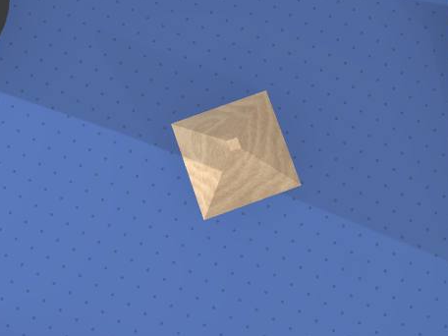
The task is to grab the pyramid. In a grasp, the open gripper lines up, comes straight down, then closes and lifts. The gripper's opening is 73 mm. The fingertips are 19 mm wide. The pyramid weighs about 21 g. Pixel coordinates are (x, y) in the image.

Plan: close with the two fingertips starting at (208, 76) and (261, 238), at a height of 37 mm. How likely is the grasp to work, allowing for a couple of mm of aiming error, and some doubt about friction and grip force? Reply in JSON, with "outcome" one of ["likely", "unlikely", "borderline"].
{"outcome": "borderline"}
